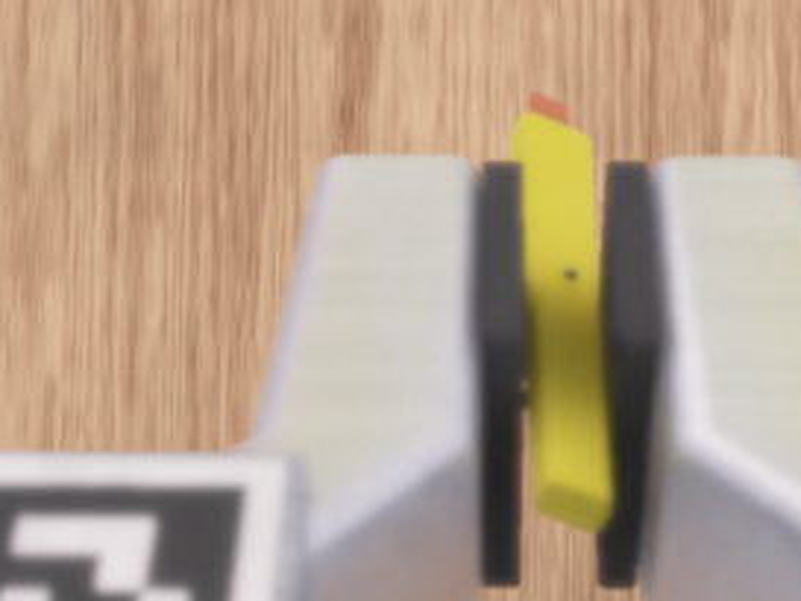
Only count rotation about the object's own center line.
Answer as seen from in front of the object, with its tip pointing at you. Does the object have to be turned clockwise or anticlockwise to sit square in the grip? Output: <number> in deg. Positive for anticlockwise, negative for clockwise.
-23

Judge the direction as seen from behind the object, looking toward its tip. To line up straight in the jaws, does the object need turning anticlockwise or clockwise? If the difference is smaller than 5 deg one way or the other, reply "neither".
Anticlockwise
